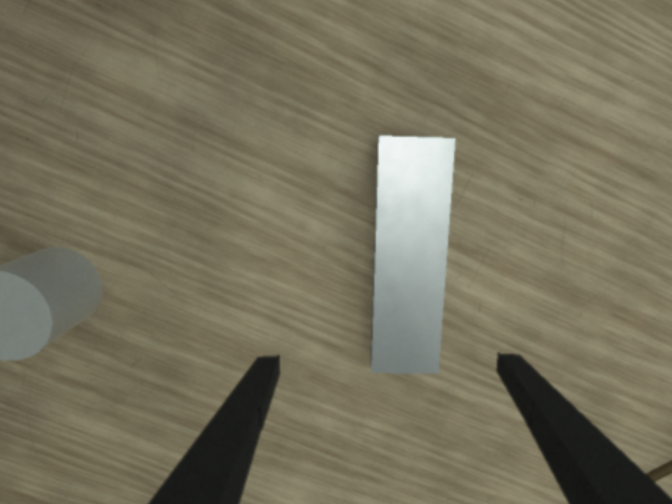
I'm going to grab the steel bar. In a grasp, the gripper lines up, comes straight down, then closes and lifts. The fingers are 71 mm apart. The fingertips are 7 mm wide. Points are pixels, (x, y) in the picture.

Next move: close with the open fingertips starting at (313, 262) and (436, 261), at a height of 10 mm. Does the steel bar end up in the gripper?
No.
